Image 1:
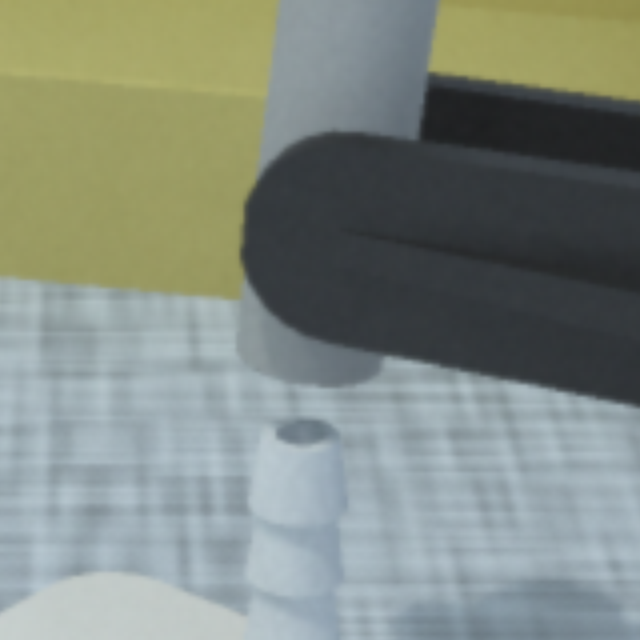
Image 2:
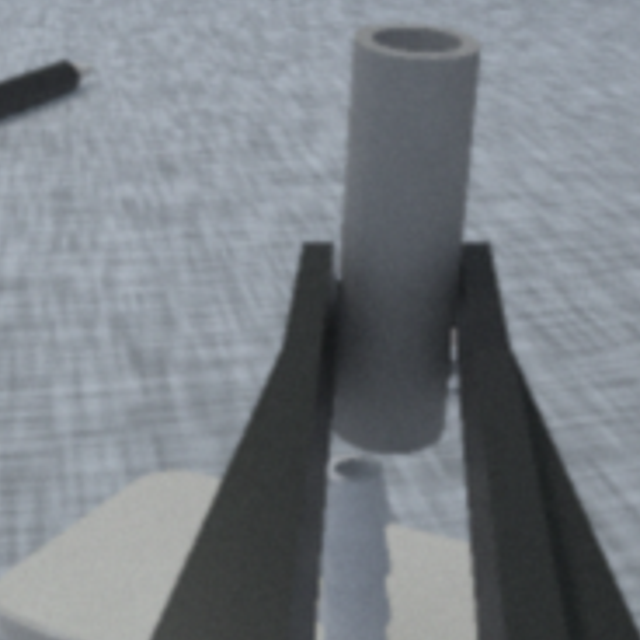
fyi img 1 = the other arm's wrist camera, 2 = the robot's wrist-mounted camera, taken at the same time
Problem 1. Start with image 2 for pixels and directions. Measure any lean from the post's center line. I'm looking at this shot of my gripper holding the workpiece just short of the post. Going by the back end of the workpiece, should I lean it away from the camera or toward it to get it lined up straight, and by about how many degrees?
Away from the camera, 5°
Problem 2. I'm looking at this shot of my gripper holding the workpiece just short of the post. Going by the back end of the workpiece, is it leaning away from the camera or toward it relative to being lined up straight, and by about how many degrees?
Toward the camera, 5°
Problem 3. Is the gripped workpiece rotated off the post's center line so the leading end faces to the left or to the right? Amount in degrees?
4 deg left
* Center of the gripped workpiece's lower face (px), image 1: (307, 359)
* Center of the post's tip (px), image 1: (300, 434)
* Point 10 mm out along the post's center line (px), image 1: (305, 325)
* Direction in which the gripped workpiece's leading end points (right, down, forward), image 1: [-0.13, 0.85, 0.52]
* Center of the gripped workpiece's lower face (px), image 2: (387, 425)
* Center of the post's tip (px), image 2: (352, 467)
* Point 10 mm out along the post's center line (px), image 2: (351, 388)
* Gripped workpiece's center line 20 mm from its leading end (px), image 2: (399, 263)
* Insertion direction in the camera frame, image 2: [0.00, 0.98, 0.18]
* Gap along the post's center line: 5 mm
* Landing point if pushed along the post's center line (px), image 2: (387, 466)
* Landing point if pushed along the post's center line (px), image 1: (305, 415)
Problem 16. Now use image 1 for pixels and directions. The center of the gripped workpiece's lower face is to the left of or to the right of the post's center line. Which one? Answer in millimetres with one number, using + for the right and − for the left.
0
